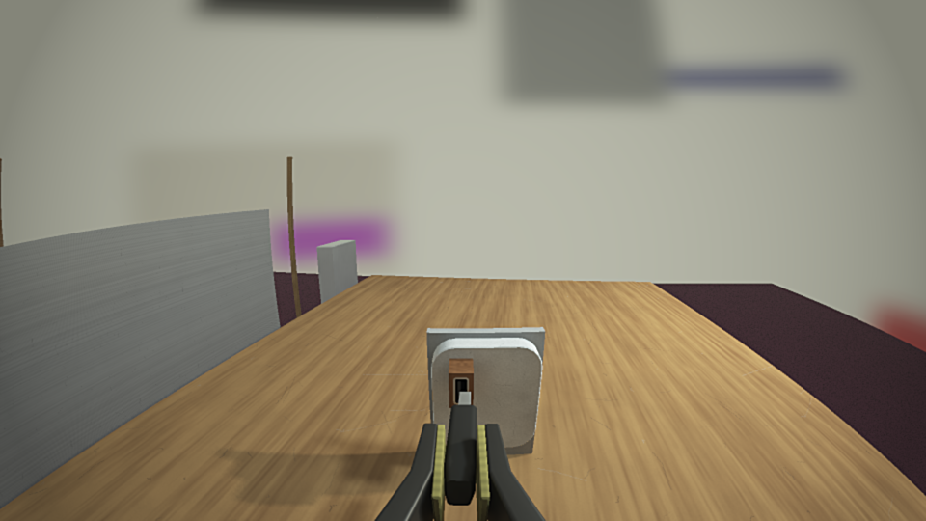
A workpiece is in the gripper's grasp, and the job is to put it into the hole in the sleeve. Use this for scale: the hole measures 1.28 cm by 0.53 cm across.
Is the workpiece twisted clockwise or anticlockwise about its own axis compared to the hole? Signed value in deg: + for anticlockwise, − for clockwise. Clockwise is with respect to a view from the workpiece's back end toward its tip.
0
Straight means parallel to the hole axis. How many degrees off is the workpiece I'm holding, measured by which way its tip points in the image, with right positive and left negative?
2°
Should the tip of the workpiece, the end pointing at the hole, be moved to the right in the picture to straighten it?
No
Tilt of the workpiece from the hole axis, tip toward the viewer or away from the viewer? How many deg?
0°
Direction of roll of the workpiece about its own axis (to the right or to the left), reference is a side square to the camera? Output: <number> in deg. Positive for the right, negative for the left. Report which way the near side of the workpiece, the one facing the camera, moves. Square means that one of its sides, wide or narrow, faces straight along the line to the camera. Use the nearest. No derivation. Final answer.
-3
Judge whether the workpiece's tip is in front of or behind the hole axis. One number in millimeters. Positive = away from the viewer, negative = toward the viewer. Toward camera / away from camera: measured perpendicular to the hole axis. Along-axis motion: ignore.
-2.1
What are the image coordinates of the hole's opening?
(461, 391)
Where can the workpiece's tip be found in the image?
(465, 403)
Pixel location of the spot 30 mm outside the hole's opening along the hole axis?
(460, 432)
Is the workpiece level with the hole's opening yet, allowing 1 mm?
No
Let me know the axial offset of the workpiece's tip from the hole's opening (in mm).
13.2
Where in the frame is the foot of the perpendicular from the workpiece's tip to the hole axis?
(460, 407)
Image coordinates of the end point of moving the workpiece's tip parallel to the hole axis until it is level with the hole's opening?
(464, 387)
